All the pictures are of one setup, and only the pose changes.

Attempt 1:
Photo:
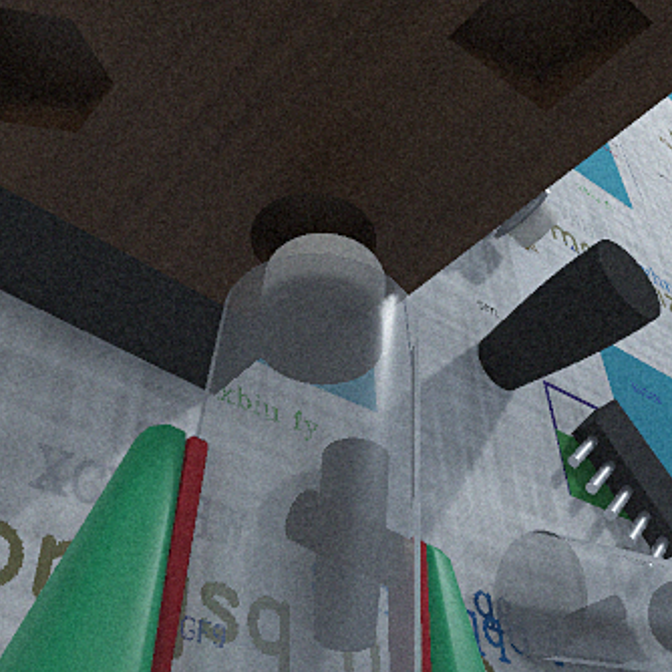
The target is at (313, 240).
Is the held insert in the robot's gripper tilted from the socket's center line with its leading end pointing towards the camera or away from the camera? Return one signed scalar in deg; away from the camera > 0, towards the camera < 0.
1

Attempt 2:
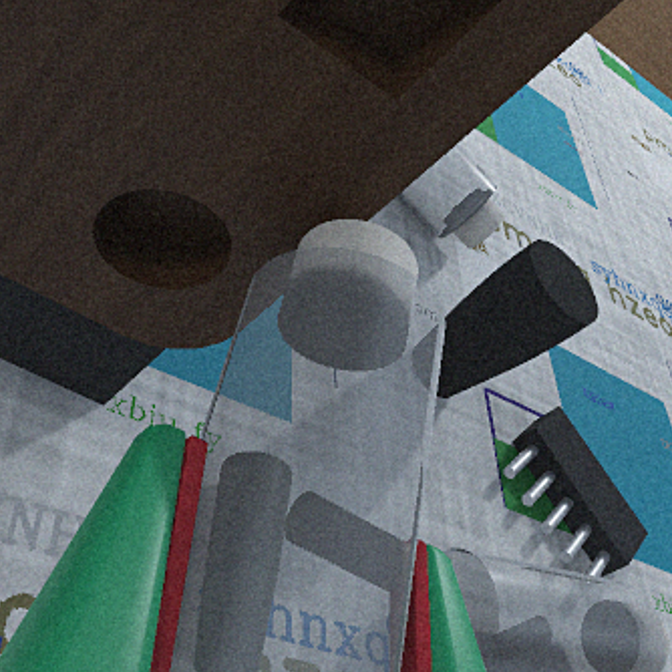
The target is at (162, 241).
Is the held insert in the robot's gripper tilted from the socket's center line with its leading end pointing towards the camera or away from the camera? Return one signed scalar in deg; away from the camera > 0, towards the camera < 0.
-6

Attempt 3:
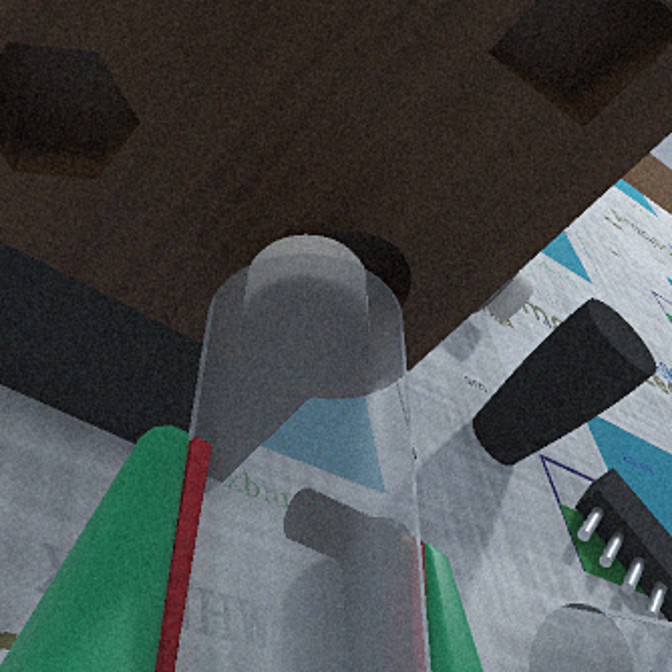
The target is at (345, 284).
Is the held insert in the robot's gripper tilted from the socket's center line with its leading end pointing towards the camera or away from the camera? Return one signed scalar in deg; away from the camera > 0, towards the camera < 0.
-4

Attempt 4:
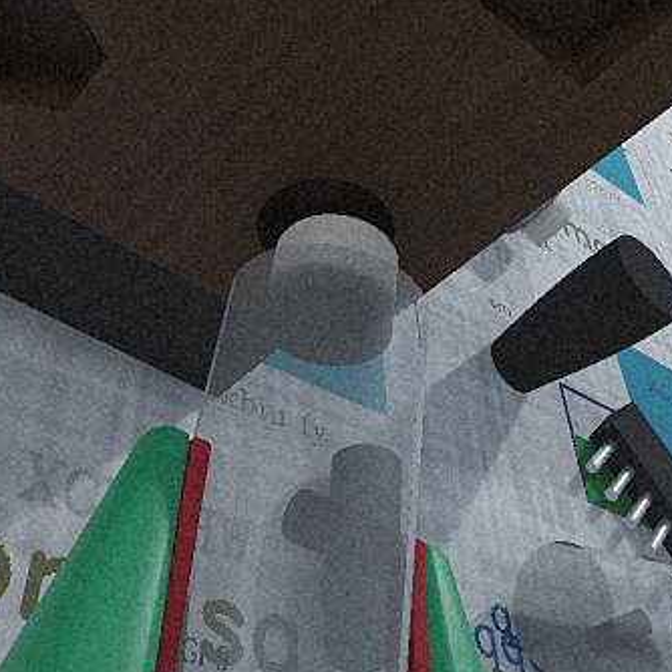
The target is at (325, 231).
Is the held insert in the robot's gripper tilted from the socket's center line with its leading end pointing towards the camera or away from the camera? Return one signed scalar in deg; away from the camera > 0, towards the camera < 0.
-6

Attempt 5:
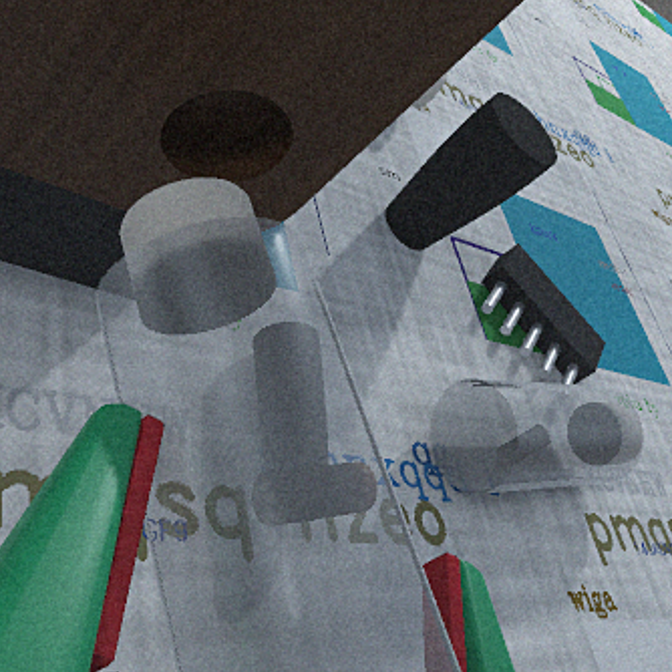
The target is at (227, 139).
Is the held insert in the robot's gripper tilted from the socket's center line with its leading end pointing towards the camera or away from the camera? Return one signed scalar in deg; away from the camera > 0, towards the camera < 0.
-8
